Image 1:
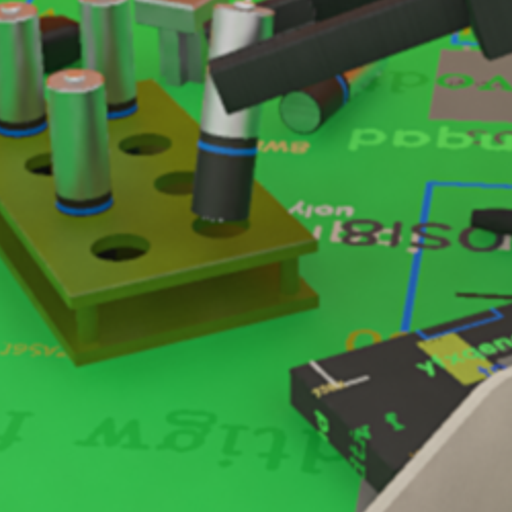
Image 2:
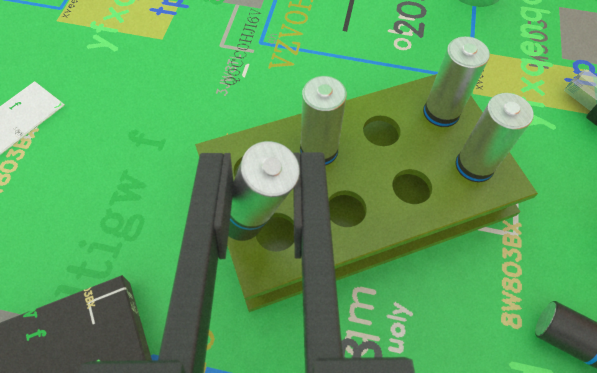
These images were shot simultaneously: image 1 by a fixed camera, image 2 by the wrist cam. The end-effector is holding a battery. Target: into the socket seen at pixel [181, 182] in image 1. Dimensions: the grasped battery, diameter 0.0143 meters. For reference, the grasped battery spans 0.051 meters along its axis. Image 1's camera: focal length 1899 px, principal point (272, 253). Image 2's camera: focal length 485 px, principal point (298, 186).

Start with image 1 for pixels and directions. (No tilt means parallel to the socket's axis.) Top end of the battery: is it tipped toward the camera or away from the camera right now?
away
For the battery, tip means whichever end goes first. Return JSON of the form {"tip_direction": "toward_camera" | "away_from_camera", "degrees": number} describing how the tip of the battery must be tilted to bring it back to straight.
{"tip_direction": "away_from_camera", "degrees": 13.9}
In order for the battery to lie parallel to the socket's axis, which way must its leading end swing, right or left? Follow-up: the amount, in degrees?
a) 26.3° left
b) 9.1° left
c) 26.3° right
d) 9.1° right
d
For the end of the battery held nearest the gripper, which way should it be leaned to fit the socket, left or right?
left
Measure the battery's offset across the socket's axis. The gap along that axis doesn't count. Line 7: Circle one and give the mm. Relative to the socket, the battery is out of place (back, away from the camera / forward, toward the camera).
Forward, toward the camera, 36.2 mm
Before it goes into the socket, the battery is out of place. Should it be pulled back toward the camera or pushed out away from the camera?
Pushed out
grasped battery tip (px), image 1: (219, 214)
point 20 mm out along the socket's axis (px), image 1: (177, 112)
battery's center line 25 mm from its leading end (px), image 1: (232, 112)
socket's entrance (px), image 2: (346, 208)
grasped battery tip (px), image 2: (241, 220)
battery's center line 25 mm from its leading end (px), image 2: (253, 198)
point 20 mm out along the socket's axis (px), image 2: (352, 181)
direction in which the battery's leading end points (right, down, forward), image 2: [-0.25, 0.31, 0.92]
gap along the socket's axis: 8.7 mm
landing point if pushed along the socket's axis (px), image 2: (243, 230)
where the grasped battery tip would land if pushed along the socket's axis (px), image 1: (221, 246)
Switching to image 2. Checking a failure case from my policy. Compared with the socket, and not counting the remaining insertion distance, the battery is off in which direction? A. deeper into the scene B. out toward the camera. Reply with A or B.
B
